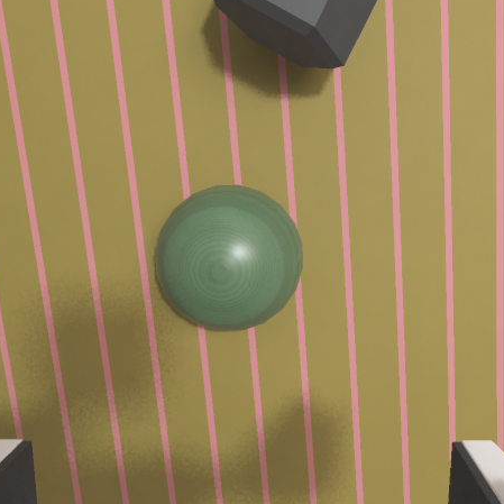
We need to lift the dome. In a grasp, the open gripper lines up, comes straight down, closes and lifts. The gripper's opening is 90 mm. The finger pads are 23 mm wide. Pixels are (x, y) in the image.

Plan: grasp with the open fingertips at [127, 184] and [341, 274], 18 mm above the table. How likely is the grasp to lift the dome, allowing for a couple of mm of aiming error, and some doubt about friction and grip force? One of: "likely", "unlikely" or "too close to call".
too close to call
